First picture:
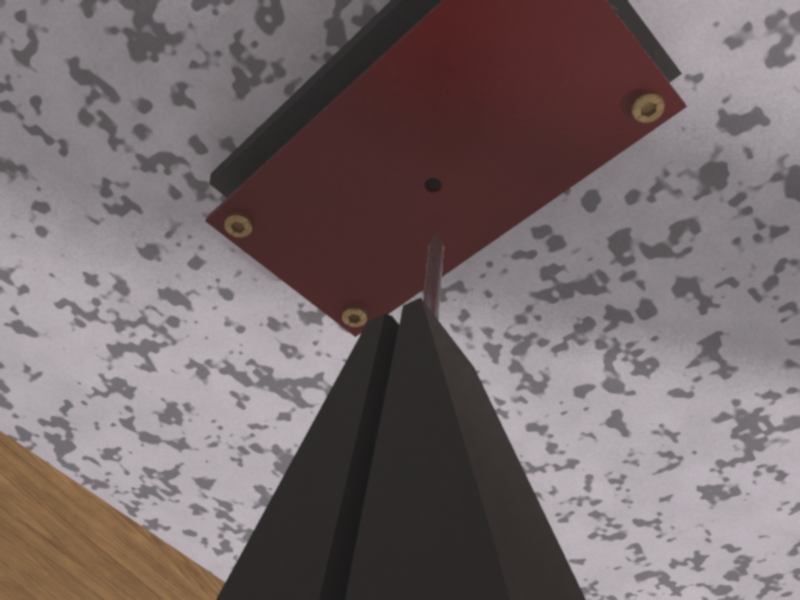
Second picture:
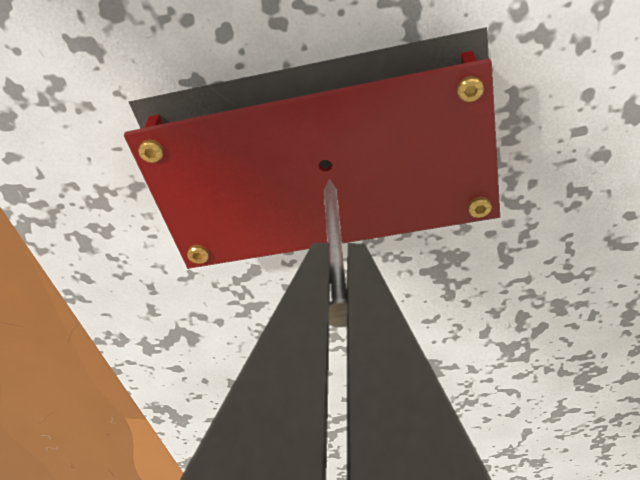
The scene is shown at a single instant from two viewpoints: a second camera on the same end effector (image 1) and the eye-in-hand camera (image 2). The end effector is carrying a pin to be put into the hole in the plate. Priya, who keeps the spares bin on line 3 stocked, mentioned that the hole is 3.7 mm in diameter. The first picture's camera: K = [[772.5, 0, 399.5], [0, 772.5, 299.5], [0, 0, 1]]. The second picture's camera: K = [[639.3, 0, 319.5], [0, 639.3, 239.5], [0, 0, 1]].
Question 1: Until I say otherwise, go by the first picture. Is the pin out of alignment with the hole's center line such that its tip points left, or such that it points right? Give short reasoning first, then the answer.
Tip at (437, 233)
20 mm back along its center line: (431, 298)
If it were straight, that would be at (436, 296)
The difference has a component of 4.5 px left
At about 5.48 px/mm, that's 4.5 / 5.48 = 0.8 mm
Its back end leans asin(0.8 / 20) = 2° that way, so its tip points right
Answer: right
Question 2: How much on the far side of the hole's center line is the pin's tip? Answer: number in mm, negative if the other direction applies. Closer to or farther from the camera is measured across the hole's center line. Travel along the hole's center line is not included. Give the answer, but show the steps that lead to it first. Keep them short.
The first picture: tip at (437, 233), hole at (433, 185)
The second picture: tip at (329, 180), hole at (325, 165)
Let g be the gap along the axis, d the offset away from the first picture's camera, and s the offset to the right in the first picture
s ≈ 1.1 mm
In the first picture it looks 9.6 mm out along the axis: 0.53 g + 0.85 d - 0.01 s = 9.6
In the second picture it looks 3.5 mm out along the axis: 0.55 g - 0.72 d - 0.42 s = 3.5
Solving: g = 12.1 mm, d = 3.8 mm
Answer: +3.8
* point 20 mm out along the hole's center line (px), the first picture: (431, 240)
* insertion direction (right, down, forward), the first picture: [0.05, -0.64, 0.76]
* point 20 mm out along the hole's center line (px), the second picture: (325, 212)
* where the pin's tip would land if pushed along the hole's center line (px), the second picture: (329, 153)
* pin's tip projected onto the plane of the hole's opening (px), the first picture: (437, 200)
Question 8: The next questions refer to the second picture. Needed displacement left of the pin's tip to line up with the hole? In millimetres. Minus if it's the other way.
+1.0
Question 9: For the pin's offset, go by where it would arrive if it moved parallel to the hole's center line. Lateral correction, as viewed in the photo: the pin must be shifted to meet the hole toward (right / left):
Left
